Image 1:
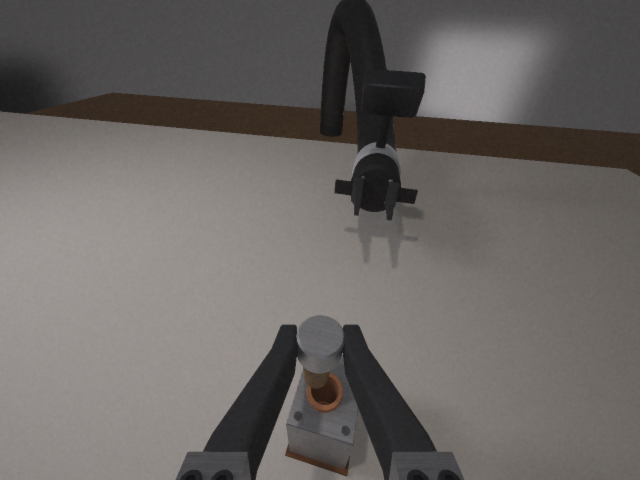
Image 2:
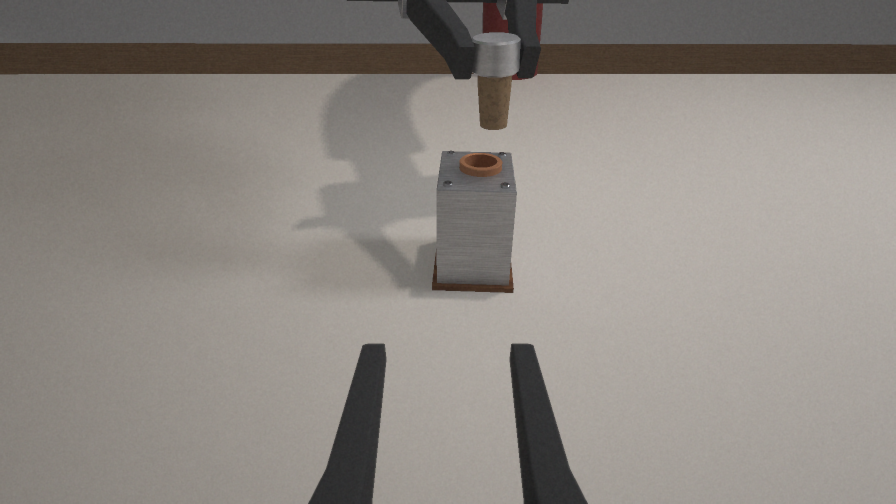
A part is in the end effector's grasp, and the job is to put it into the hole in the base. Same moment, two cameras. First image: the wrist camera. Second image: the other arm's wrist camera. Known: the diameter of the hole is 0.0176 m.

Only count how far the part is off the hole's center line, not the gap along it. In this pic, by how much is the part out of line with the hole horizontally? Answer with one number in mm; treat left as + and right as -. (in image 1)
+5.9 mm
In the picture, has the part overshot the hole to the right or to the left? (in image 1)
It has overshot to the left.
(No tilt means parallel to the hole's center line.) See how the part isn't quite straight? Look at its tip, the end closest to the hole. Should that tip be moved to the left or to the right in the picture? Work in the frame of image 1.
Right
